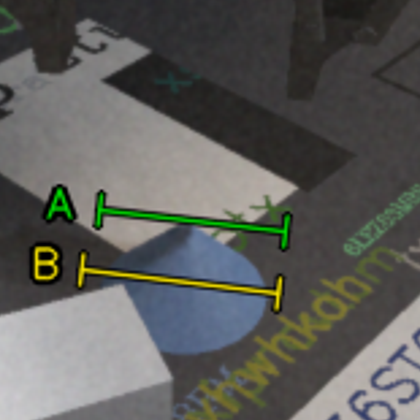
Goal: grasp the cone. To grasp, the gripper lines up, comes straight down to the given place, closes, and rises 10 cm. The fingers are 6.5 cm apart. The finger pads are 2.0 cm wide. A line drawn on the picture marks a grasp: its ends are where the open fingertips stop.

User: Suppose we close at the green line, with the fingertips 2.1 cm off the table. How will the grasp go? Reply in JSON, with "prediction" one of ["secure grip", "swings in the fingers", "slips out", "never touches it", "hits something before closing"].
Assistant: {"prediction": "slips out"}
